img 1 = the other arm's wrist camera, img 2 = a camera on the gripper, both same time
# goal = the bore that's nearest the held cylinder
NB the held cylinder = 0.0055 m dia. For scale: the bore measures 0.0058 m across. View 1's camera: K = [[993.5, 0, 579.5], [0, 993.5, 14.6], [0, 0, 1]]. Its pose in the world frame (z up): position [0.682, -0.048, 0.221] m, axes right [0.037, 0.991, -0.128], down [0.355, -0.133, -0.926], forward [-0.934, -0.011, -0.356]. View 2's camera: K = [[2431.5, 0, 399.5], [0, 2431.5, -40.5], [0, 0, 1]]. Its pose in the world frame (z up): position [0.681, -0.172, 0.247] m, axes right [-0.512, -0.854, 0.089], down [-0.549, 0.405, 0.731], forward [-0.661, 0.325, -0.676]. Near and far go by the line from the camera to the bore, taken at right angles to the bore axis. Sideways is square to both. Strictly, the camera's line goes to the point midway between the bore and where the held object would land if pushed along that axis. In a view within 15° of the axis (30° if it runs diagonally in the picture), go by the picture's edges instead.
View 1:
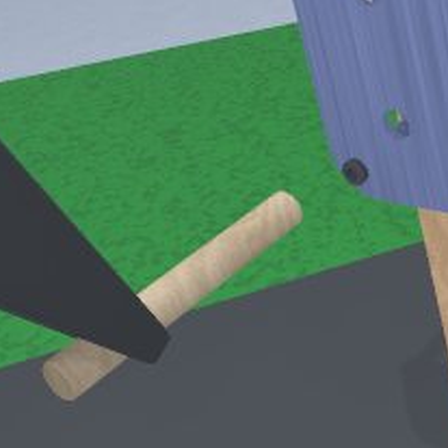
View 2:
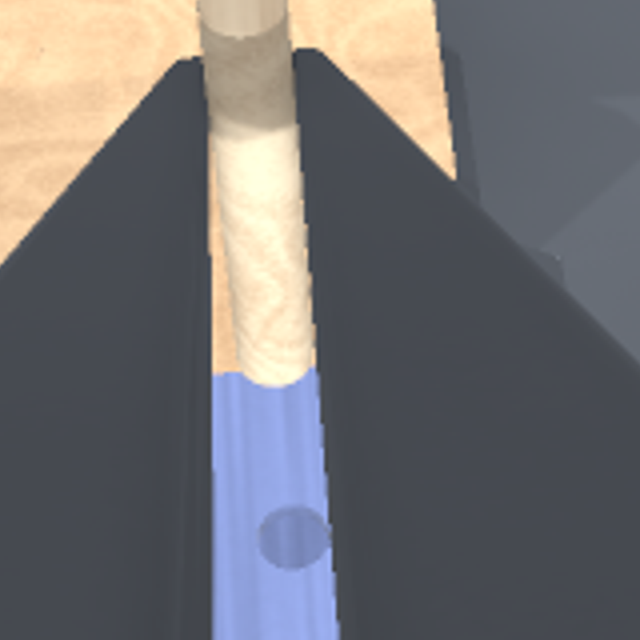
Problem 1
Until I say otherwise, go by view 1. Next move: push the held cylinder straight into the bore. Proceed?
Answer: Yes. It's lined up and straight, so slide it straight in.
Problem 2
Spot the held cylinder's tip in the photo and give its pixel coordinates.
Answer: (288, 206)
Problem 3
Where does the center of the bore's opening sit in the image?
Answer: (396, 125)
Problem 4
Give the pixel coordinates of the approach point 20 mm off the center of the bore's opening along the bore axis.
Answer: (315, 186)
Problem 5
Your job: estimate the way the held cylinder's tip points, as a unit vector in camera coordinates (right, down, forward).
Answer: [0.46, -0.38, 0.80]
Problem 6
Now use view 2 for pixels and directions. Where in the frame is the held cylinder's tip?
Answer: (275, 355)
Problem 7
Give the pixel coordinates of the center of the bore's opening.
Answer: (293, 537)
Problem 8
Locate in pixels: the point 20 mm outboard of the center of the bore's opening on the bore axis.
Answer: (279, 400)
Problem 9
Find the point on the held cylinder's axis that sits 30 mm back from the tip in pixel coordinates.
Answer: (250, 88)
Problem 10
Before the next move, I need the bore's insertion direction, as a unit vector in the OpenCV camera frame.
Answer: [0.02, 0.68, 0.73]
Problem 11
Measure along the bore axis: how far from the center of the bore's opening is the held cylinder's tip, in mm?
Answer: 25.8 mm
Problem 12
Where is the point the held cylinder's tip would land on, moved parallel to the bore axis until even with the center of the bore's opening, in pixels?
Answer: (293, 536)
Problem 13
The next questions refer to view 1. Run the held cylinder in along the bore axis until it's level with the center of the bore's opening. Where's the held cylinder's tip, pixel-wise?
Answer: (396, 125)
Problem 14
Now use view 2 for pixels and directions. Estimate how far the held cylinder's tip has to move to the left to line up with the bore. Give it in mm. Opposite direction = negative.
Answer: 0.0
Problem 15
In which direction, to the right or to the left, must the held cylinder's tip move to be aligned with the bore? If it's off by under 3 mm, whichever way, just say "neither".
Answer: neither
